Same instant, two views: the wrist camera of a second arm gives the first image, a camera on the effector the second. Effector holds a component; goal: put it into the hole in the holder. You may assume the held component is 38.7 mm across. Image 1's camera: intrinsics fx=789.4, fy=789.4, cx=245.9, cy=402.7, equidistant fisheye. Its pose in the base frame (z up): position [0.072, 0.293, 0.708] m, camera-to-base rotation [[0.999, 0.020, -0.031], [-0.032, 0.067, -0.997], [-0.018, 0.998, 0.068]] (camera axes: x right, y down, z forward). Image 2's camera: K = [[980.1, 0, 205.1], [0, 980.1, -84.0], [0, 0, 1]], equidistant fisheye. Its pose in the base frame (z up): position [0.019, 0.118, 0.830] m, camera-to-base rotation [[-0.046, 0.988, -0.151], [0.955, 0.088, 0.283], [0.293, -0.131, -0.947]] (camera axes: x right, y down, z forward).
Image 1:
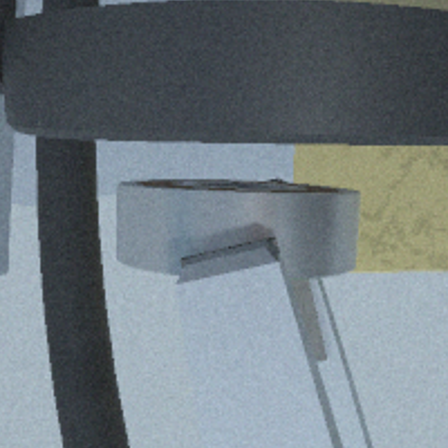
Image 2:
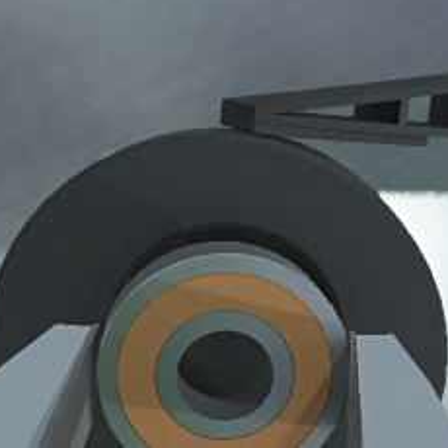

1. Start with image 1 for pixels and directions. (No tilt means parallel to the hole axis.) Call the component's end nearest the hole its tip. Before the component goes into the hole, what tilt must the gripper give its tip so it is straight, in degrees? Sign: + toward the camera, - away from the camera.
+6.4°

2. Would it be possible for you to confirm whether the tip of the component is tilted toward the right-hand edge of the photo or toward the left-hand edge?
It is tilted toward the right-hand edge.

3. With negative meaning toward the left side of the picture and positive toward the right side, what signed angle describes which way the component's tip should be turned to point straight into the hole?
-2.0°
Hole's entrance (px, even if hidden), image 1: [239, 117]
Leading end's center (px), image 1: [238, 185]
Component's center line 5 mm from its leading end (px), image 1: [237, 216]
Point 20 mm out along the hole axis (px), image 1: [238, 240]
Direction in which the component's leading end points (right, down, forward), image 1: [0.04, -0.95, -0.32]
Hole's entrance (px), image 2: [224, 337]
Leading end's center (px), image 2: [220, 355]
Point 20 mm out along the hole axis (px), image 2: [217, 371]
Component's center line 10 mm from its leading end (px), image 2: [224, 372]
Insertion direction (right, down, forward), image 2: [0.07, 0.15, 0.99]
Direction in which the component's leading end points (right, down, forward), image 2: [-0.04, 0.18, 0.98]
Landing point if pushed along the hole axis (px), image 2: [224, 337]
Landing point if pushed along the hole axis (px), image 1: [239, 117]

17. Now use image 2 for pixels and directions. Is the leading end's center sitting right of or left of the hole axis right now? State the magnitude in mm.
0.0 mm

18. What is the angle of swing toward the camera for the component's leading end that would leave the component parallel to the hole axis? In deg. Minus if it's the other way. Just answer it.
2.6

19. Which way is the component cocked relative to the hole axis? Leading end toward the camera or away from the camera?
Away
